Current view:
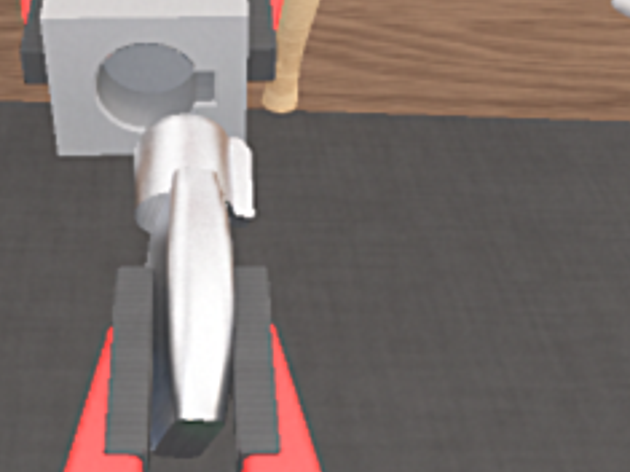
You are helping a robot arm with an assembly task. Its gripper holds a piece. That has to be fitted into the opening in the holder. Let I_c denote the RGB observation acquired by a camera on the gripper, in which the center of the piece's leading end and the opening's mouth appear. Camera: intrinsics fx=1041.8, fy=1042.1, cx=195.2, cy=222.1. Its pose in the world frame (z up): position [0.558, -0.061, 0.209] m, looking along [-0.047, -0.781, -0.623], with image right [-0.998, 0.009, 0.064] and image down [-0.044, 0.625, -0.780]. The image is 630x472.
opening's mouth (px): (148, 89)
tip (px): (184, 138)
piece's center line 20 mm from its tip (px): (185, 255)
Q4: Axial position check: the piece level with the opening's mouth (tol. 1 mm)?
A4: no
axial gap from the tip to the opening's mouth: 13 mm
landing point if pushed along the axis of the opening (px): (184, 88)
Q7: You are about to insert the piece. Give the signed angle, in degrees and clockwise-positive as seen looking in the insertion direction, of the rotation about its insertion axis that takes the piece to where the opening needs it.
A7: -14°
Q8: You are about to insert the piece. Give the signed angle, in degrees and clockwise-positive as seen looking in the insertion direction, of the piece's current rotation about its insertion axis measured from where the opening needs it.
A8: +14°
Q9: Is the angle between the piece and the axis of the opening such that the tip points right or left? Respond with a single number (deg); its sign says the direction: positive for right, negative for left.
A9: -1
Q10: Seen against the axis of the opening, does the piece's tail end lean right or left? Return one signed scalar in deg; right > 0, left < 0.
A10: 1
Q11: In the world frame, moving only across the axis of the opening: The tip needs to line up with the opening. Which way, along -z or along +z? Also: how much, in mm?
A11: 1 mm -z
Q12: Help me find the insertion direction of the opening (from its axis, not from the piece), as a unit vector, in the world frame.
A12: [0.00, -1.00, 0.08]
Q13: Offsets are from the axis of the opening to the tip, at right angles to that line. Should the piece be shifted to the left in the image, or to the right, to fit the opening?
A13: It should be shifted to the left.
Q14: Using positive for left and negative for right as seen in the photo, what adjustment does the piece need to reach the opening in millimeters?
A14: +6 mm
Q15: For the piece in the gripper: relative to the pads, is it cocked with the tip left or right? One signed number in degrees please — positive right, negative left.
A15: -1
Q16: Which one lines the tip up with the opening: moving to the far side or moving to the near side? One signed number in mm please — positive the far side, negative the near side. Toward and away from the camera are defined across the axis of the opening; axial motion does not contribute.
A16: 0
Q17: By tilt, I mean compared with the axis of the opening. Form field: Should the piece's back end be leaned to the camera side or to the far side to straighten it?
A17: The back end should be leaned 17° to the camera side.
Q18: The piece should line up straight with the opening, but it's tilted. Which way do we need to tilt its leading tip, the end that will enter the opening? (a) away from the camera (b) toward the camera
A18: a
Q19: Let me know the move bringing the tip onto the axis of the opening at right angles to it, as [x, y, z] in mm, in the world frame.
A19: [5.9, 0.0, -0.6]
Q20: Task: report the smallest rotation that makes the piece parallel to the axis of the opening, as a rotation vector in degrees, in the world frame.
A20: [17, 0, -2]
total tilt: 17°
